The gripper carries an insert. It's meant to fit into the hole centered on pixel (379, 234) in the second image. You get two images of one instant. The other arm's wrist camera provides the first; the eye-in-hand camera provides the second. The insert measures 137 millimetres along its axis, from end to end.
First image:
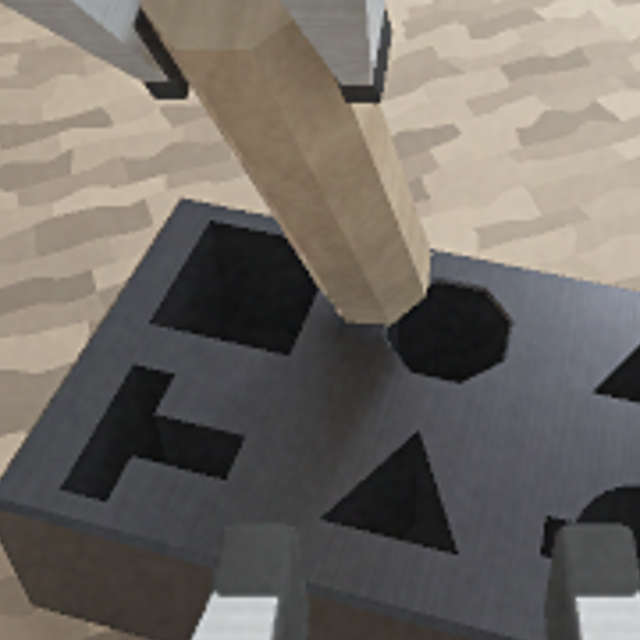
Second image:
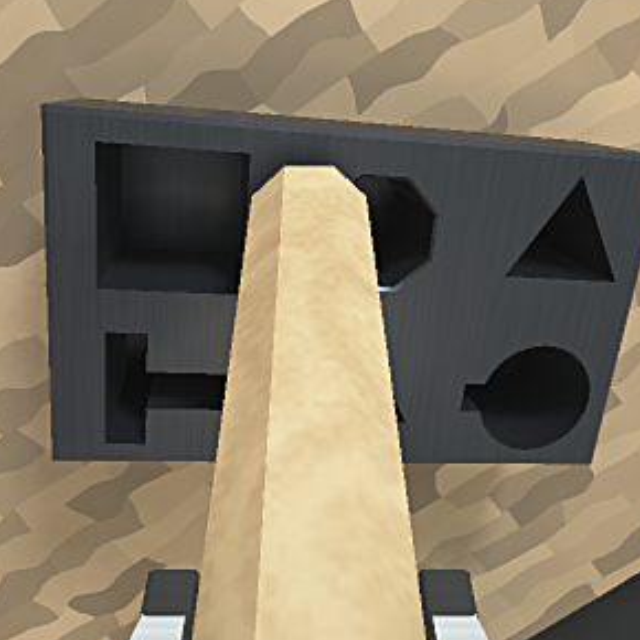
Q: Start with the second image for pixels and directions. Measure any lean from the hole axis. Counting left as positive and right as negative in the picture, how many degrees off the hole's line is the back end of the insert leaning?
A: 7°

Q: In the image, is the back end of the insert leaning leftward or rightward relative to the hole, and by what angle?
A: Leftward, 7°

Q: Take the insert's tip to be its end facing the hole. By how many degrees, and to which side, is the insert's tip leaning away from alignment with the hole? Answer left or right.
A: 7 degrees, right

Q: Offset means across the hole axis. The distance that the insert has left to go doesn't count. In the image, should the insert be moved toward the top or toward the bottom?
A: Bottom

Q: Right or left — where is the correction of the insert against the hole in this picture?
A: Right

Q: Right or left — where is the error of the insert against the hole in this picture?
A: Left

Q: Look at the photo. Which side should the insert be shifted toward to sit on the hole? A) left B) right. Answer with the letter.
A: B

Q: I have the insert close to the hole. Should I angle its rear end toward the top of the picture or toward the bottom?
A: Top

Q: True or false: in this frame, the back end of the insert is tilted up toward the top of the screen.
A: False
